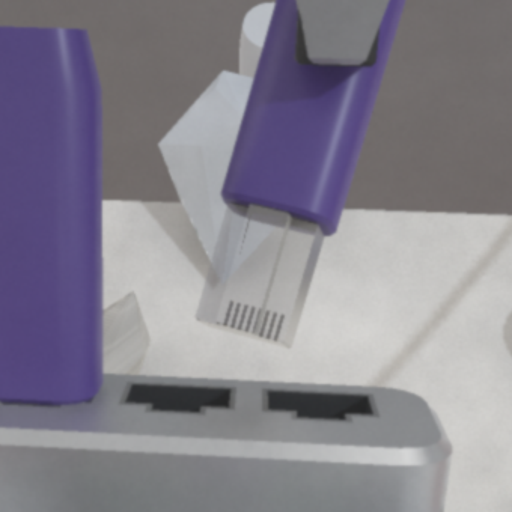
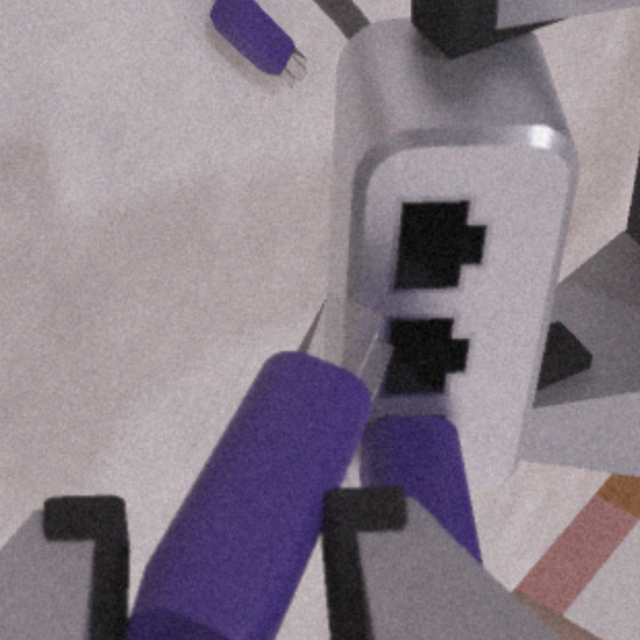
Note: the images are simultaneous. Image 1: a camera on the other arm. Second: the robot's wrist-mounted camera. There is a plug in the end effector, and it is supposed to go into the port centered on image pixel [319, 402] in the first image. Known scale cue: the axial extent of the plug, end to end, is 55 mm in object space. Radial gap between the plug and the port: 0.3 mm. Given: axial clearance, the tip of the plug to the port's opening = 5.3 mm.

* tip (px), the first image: (243, 334)
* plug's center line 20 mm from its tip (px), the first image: (289, 178)
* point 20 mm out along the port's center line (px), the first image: (333, 232)
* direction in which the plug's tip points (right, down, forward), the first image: [-0.28, 0.96, 0.09]
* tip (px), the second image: (341, 345)
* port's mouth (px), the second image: (431, 246)
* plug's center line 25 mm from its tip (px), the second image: (280, 467)
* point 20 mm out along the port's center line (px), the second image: (456, 375)
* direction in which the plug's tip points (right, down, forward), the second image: [0.30, -0.52, 0.80]
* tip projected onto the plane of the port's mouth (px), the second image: (337, 313)
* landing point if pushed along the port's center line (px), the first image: (241, 374)
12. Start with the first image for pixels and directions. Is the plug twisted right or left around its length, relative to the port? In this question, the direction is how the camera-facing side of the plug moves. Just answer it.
left
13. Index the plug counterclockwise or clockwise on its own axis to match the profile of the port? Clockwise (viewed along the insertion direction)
counterclockwise
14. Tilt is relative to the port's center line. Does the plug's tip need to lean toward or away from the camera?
It needs to lean away from the camera.
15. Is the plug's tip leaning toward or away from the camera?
It's leaning toward the camera.
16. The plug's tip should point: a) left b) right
b
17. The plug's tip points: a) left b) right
a
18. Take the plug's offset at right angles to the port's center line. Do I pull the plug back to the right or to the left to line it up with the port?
right
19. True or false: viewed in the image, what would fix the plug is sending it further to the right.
True
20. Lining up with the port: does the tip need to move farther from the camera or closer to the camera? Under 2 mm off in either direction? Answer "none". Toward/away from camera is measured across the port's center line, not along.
closer
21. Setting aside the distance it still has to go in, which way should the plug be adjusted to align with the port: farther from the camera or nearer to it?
Nearer
